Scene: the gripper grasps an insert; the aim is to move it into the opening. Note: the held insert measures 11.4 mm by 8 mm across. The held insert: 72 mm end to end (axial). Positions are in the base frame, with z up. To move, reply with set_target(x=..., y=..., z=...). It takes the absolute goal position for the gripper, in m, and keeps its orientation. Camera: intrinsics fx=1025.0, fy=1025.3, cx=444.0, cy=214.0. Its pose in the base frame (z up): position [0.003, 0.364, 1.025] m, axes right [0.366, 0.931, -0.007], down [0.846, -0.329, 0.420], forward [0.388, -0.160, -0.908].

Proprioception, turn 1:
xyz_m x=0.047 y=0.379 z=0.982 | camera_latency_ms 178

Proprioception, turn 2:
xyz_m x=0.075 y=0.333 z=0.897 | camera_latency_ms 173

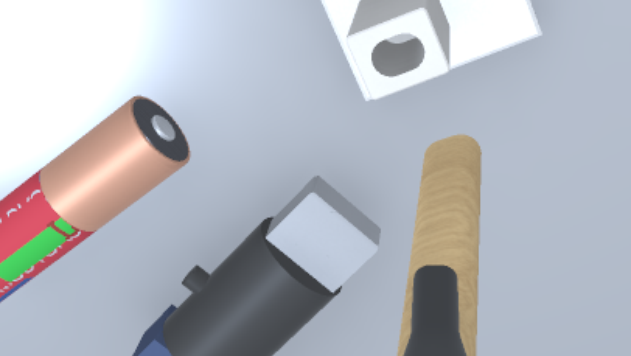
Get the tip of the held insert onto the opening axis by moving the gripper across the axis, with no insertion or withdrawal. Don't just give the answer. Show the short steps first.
Now at x=0.075 y=0.333 z=0.897
Move by x=-0.016 y=-0.006 z=0.000
x: 0.075 - 0.016 = 0.059
y: 0.333 - 0.006 = 0.327
z: 0.897 + 0.000 = 0.897
Answer: set_target(x=0.059, y=0.327, z=0.897)
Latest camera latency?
173 ms
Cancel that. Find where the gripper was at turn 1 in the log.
x=0.047 y=0.379 z=0.982
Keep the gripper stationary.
set_target(x=0.075, y=0.333, z=0.897)
